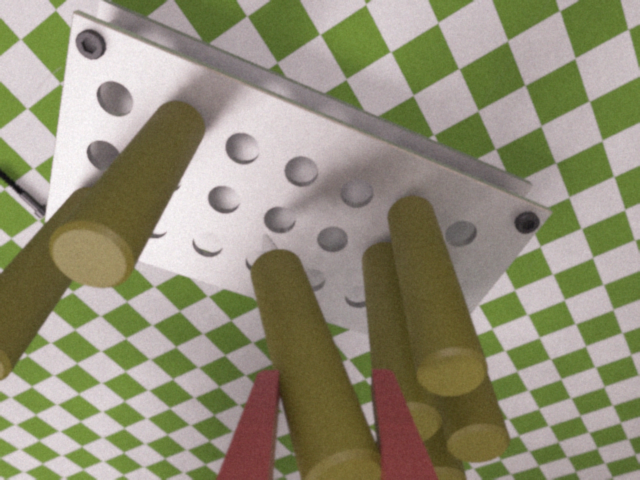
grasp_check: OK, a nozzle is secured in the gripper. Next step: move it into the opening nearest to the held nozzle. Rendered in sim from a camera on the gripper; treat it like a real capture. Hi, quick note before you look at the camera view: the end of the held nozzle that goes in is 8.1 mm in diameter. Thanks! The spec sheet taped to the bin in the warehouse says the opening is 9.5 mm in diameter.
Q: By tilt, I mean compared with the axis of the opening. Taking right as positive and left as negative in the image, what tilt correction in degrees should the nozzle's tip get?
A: 15°

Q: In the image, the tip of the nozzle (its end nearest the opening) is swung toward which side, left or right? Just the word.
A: left

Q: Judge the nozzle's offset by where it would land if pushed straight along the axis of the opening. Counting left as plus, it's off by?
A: 3.4 mm

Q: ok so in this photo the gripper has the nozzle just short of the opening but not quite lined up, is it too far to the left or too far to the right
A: too far to the left

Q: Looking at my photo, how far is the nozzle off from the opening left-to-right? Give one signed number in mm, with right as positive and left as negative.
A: -3.4 mm

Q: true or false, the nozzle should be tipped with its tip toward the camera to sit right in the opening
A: true

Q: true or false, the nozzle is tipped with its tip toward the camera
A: false

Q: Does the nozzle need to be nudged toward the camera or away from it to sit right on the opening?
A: Toward it

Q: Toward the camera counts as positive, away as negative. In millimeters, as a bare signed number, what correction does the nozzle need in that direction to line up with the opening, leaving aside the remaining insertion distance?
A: 1.6

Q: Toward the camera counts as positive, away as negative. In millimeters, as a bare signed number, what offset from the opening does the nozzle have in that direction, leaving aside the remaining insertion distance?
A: -1.6
